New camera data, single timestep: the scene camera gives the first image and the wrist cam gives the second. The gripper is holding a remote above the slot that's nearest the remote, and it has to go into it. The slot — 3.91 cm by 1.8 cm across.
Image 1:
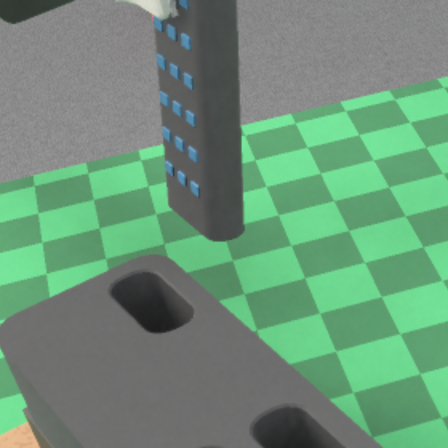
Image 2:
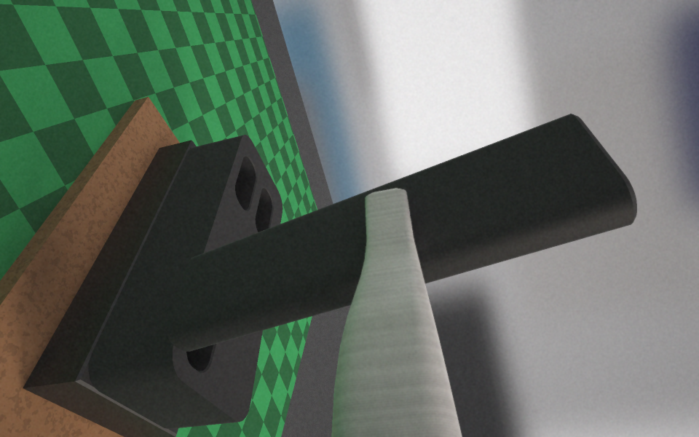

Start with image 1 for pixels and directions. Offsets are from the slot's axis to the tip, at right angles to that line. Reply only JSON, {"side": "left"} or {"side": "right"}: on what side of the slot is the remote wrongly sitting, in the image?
{"side": "right"}
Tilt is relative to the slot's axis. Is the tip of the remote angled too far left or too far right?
Too far left
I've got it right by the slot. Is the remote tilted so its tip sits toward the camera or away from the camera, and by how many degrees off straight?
Tip toward the camera, 3°
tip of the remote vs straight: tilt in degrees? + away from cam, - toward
-3°
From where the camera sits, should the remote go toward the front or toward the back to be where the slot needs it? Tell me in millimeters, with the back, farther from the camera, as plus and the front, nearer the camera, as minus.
-20 mm
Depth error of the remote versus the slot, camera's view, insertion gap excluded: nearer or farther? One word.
farther
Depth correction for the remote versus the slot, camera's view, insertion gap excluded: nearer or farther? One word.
nearer
